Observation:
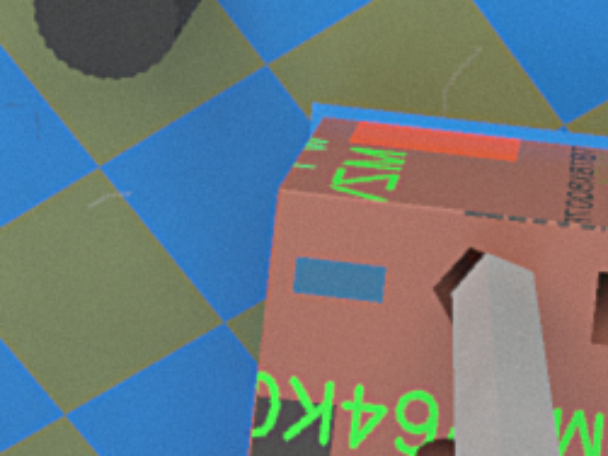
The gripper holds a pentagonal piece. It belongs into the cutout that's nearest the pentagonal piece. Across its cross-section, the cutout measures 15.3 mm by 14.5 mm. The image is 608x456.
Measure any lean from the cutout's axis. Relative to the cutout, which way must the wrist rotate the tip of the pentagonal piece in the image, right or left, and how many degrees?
Right, 7 degrees

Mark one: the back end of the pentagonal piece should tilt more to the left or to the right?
left

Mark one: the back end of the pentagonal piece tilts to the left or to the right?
right

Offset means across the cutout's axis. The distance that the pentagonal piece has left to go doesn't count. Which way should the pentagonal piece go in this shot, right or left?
It should go left.

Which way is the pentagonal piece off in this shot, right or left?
It's off to the right.

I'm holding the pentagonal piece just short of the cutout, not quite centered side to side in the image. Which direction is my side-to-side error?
Rightward.

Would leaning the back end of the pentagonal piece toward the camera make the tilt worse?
Yes

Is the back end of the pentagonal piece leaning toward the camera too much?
Yes

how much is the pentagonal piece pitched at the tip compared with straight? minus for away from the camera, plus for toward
-2°

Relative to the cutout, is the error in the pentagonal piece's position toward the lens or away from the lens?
Toward the lens
